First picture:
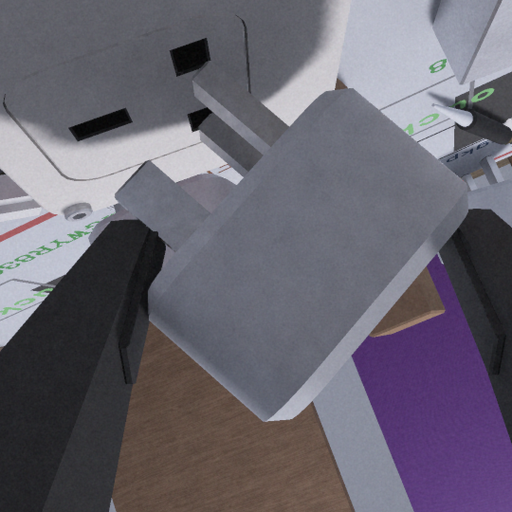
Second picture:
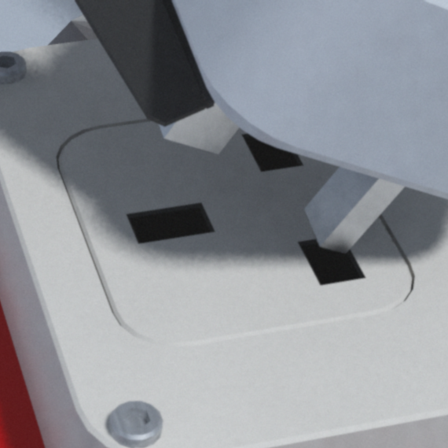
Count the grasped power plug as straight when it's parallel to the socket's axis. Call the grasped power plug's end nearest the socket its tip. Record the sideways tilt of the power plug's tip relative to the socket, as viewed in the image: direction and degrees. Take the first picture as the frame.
Left, 29°
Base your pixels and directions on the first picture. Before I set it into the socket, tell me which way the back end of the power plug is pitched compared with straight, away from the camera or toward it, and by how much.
Away from the camera by 6°
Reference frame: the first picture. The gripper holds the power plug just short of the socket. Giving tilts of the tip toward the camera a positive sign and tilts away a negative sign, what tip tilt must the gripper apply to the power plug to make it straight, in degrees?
-6°
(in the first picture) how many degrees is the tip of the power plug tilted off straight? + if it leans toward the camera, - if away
+6°
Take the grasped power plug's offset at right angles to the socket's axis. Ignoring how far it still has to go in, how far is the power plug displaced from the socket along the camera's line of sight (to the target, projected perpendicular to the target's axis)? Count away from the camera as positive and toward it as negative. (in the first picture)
-2.0 mm
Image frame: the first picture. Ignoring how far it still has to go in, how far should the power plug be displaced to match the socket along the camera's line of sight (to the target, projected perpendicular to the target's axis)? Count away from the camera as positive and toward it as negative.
+2.0 mm
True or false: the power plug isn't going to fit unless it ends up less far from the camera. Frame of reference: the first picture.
False
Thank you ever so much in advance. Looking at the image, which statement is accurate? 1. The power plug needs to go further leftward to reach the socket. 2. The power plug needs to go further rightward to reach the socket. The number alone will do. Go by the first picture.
1
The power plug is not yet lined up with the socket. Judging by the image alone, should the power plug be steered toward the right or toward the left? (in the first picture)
Toward the left
